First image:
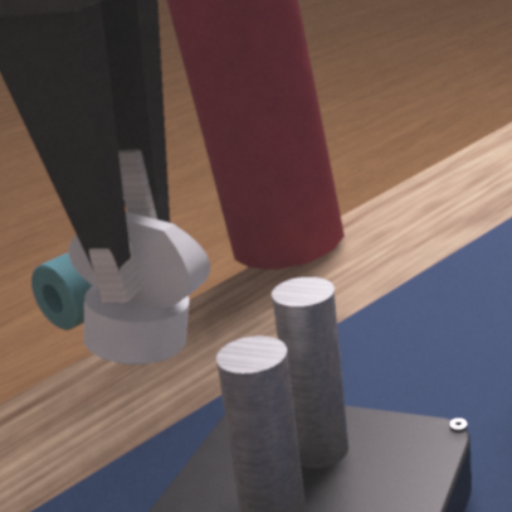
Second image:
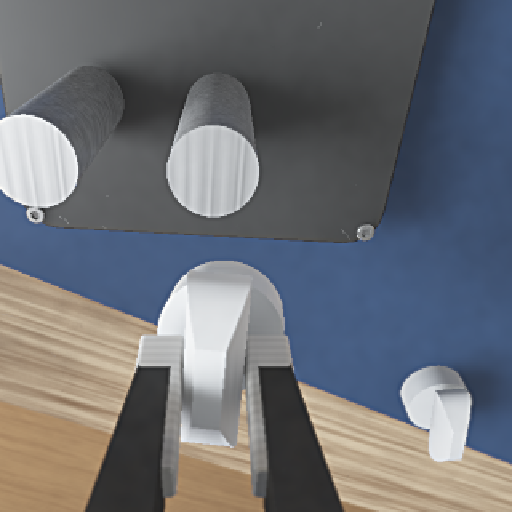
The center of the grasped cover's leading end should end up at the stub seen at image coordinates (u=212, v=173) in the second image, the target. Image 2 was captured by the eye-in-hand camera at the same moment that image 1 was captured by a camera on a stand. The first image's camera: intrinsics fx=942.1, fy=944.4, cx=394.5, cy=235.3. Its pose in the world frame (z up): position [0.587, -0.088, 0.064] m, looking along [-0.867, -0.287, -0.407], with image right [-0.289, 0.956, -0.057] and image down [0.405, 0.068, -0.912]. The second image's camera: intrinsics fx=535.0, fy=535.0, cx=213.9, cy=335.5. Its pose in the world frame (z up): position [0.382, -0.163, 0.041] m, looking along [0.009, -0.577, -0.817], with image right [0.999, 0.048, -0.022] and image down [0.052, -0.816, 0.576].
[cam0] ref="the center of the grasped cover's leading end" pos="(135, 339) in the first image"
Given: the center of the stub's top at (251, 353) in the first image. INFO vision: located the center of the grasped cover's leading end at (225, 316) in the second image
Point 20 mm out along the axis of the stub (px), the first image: (243, 290)
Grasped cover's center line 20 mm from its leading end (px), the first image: (138, 276)
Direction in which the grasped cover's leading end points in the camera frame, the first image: [-0.15, 0.92, 0.37]
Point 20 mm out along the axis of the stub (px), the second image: (210, 208)
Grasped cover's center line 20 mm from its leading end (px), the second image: (217, 351)
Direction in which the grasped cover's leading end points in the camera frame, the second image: [0.11, -0.41, 0.91]
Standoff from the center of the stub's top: 4 mm
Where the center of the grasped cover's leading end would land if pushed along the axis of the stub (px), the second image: (225, 308)
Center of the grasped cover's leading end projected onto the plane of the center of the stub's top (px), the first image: (137, 350)

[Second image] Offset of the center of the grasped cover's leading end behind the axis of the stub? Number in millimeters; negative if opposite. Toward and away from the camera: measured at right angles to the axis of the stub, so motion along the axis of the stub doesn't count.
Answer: 34

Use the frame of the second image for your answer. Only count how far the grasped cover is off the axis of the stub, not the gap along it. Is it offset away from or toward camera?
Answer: Away

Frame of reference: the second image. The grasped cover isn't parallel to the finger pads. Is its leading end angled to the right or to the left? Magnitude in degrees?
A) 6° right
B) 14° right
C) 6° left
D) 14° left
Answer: A

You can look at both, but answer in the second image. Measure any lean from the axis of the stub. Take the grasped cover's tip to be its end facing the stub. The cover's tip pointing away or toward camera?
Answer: away

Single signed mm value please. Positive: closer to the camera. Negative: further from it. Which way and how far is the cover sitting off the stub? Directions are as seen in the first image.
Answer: -14

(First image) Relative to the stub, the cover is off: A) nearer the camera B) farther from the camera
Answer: B
